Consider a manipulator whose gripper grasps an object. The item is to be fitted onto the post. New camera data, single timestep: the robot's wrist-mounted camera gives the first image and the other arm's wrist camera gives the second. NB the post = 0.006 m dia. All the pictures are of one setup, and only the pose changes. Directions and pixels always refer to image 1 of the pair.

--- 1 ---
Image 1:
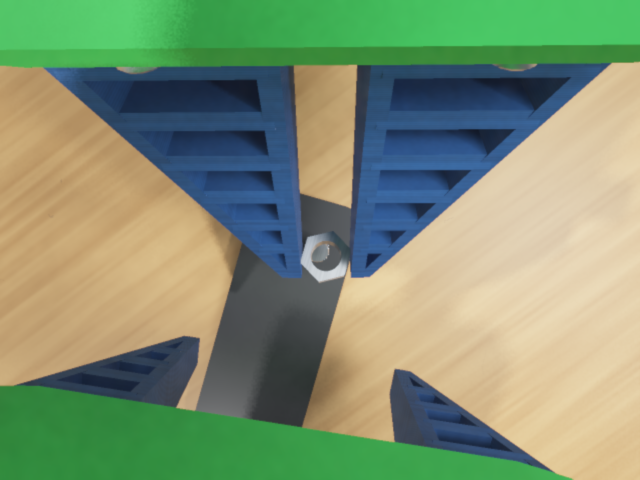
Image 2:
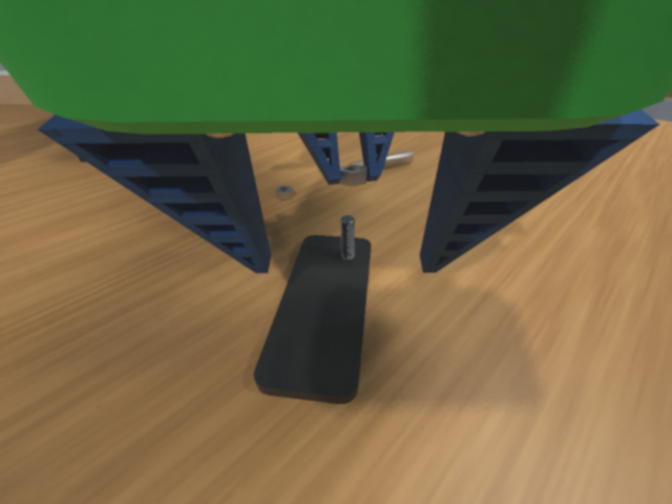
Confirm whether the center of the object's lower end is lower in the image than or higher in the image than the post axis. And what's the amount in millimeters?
Lower, 0.8 mm

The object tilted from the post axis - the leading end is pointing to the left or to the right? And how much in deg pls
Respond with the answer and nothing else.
0.0 degrees

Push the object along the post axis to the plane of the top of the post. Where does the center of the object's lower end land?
(325,254)

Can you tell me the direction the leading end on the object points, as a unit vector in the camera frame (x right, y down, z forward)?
[0.01, 0.15, 0.99]

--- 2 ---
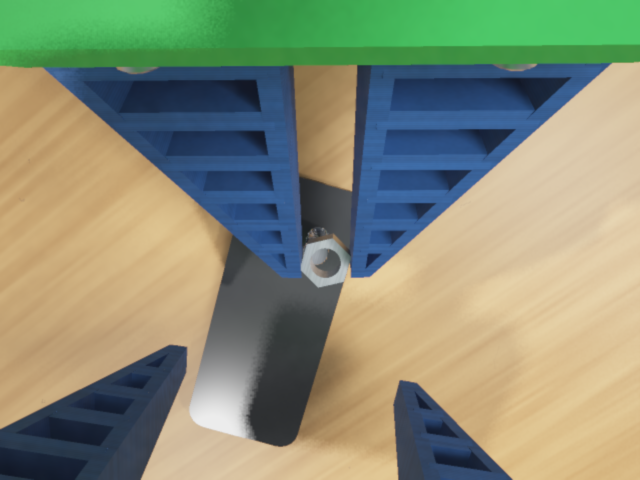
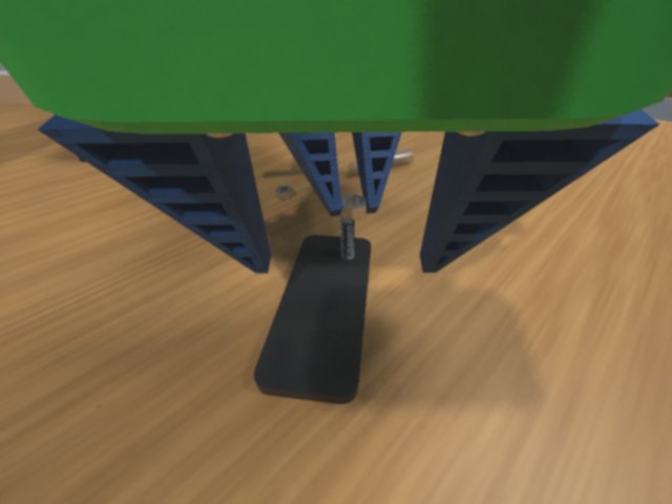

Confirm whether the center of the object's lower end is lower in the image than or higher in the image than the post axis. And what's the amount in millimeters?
Lower, 0.2 mm

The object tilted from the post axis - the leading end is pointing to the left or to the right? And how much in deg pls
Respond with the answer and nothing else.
Right, 1.3 degrees

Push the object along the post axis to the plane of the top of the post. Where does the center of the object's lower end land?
(326,254)

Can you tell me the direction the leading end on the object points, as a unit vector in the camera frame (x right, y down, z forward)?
[0.05, -0.22, 0.97]

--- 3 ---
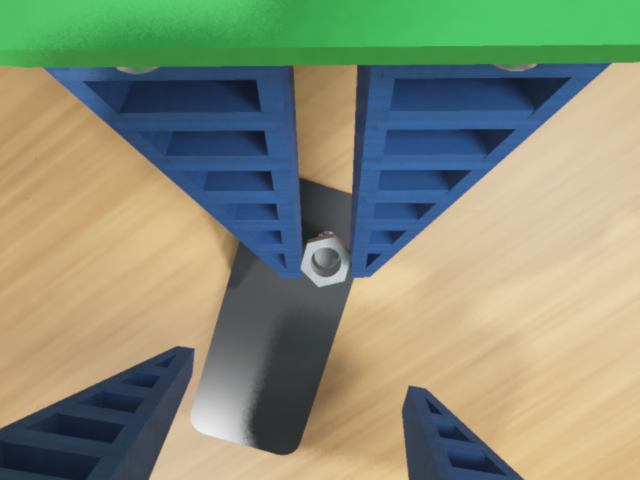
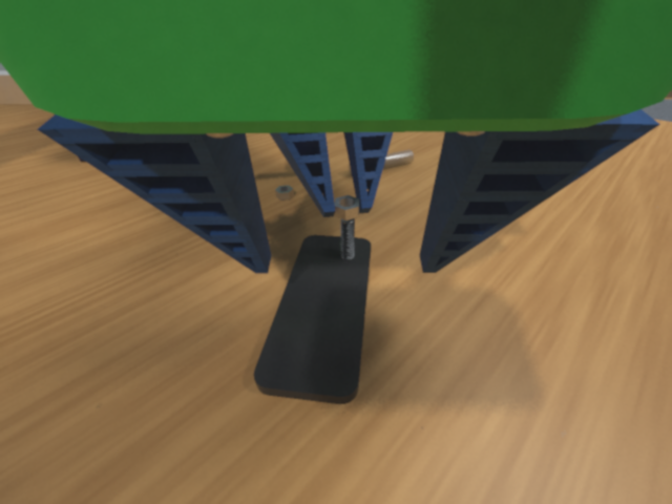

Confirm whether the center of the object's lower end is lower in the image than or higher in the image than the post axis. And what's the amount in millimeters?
Higher, 0.1 mm

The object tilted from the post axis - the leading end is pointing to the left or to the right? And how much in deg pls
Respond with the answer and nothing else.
Right, 0.6 degrees

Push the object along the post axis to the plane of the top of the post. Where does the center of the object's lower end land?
(326,254)

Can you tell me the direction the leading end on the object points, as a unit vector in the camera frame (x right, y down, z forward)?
[0.02, -0.18, 0.98]
